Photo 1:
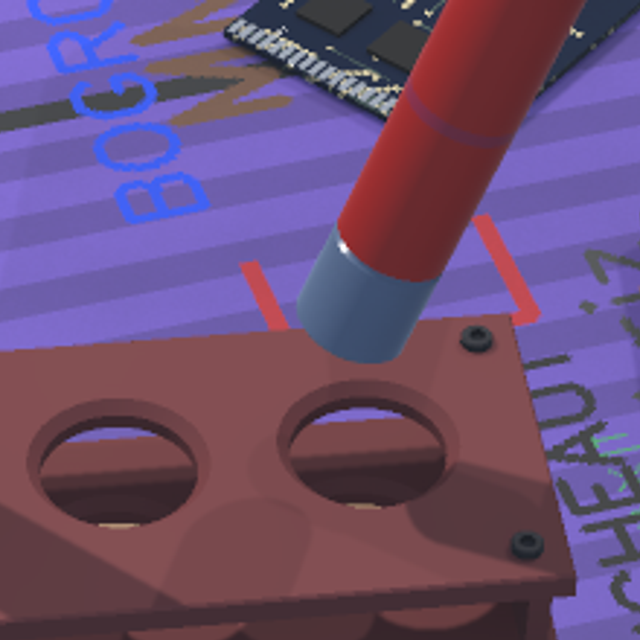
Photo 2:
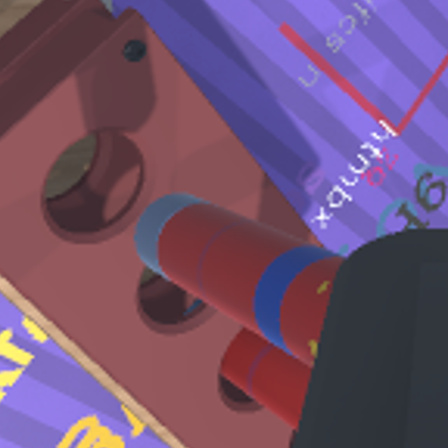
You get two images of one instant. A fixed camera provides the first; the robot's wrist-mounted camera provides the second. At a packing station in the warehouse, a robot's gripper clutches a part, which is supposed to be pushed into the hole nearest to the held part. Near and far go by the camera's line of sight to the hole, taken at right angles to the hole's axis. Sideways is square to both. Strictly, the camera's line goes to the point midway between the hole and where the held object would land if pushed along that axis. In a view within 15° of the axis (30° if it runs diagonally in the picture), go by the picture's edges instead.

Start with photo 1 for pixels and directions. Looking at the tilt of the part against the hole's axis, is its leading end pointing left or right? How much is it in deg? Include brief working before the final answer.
Leading end at [347, 329]
30 mm back along its center line: [439, 149]
If it were straight, that would be at [358, 149]
The difference has a component of 81.2 px right
At about 8.21 px/mm, that's 81.2 / 8.21 = 9.9 mm
Its rear end leans asin(9.9 / 30) = 19° that way, so its leading end points left
So: 19 deg left

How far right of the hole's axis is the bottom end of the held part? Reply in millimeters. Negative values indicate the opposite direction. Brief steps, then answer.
Leading end at [347, 329], hole at [368, 443]
Gap along the axis ≈ 21.4 mm
Pushed straight in, it lands at [339, 449]
Its miss has a component of 28.1 px left
Scale that way ≈ 7.74 px/mm
Offset = 28.1 / 7.74 = 3.6 mm
So: -3.6

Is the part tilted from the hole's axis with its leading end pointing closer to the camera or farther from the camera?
closer

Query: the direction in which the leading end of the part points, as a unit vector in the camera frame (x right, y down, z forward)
[-0.34, 0.69, 0.64]

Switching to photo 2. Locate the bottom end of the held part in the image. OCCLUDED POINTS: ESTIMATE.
[173, 232]

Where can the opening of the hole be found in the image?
[100, 185]

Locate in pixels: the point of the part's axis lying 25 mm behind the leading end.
[218, 255]

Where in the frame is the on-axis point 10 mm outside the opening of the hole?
[127, 202]

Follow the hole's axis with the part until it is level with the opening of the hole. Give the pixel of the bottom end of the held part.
[115, 194]

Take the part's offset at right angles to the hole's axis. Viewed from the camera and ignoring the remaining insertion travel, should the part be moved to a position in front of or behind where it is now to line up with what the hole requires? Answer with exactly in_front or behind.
in_front

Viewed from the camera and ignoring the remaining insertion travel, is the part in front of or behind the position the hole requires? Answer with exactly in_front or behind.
behind
